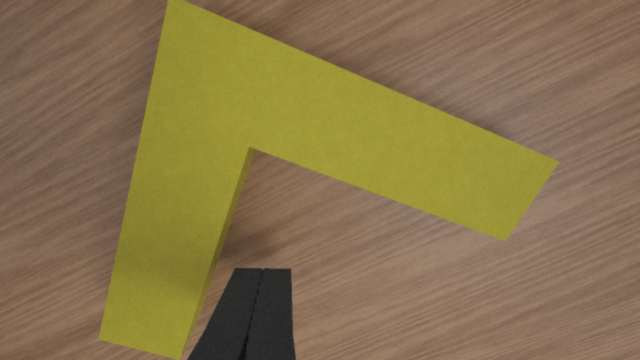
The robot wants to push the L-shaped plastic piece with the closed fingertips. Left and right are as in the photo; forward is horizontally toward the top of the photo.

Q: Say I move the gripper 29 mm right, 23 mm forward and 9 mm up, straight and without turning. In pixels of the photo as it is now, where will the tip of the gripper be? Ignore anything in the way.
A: [356, 236]

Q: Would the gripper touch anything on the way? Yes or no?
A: No

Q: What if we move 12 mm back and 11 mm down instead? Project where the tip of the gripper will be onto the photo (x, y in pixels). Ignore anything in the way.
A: [270, 289]
